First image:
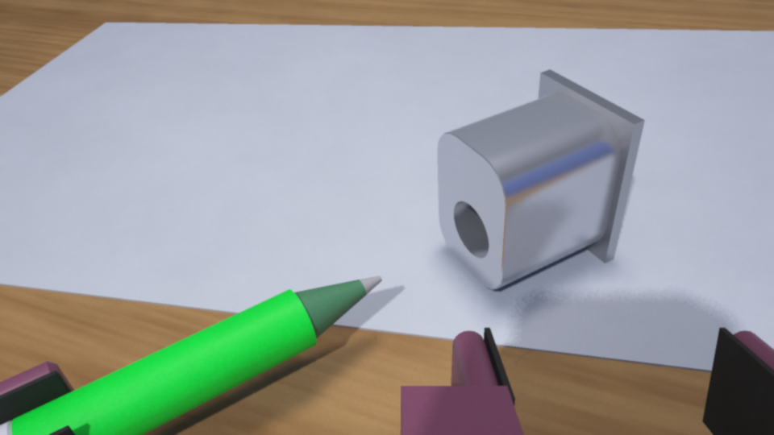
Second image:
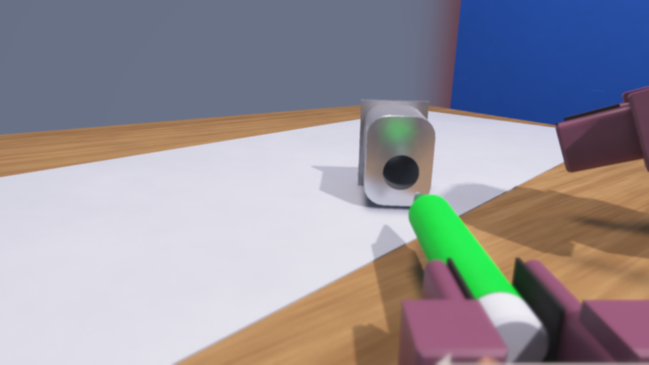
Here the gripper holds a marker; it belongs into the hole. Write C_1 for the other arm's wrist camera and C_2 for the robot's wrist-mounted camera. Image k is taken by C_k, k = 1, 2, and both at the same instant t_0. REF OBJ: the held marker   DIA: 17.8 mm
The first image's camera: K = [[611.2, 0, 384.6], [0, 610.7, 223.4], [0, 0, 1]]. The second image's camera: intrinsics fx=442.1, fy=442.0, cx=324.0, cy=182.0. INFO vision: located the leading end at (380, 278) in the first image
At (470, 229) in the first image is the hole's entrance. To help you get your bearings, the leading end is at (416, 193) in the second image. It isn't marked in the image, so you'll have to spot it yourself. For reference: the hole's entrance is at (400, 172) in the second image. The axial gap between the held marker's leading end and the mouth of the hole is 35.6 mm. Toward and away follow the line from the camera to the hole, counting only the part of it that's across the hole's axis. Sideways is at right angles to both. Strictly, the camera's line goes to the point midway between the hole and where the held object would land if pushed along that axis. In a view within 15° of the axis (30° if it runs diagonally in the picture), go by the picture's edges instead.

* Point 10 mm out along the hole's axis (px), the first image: (444, 240)
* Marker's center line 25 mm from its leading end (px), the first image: (307, 314)
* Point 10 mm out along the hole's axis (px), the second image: (402, 178)
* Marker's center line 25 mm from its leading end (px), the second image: (428, 213)
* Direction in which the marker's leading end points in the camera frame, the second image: [0.00, -0.30, 0.95]
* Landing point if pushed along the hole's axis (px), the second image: (407, 173)
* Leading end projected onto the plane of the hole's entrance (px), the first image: (477, 236)
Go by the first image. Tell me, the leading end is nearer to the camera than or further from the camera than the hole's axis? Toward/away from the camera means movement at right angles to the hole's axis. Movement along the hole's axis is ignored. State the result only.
Nearer
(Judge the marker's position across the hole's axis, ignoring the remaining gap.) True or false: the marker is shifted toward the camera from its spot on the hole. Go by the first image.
True
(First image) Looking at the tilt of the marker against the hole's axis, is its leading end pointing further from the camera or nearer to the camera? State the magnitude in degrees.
2° further
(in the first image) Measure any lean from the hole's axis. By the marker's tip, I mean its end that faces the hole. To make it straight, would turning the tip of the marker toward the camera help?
Yes
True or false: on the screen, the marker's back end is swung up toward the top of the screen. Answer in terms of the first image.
False
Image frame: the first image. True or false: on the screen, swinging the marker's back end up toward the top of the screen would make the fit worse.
False
